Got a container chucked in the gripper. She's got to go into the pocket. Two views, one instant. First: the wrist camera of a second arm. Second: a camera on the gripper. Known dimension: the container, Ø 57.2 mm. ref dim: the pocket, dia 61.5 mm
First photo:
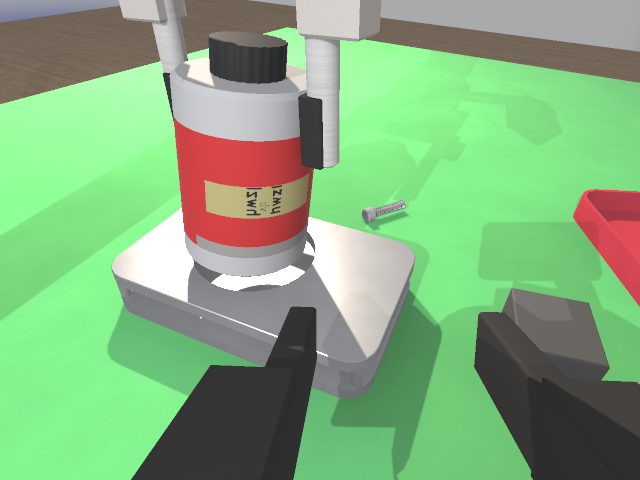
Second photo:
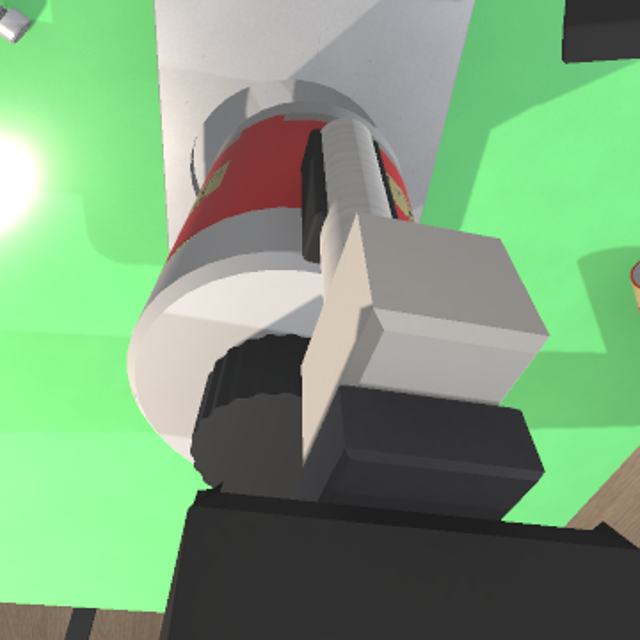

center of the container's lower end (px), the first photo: [247, 242]
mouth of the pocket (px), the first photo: [255, 249]
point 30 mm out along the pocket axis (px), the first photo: [250, 198]
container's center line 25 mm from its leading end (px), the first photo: [247, 197]
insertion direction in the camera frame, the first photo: [-0.03, 0.79, 0.61]
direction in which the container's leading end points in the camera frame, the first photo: [-0.11, 0.82, 0.57]
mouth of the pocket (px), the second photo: [289, 175]
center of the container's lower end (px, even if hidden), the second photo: [306, 191]
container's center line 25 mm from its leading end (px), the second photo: [302, 234]
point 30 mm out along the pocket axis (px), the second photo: [289, 229]
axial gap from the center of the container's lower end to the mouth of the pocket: 7.9 mm
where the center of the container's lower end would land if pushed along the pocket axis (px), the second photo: [305, 178]
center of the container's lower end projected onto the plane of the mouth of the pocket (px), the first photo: [248, 254]
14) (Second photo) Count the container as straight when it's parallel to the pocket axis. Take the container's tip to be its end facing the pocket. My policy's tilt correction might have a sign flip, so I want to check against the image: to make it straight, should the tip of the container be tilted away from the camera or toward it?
The tip should be tilted toward the camera.
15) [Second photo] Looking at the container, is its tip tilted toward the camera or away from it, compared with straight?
away
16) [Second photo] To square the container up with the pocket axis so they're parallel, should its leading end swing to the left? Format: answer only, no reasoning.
yes
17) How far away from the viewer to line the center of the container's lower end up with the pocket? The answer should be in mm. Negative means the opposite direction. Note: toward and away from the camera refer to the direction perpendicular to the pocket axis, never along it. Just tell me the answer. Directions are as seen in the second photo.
-1.5
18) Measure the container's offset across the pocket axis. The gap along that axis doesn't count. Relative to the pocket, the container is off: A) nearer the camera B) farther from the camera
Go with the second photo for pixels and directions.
B
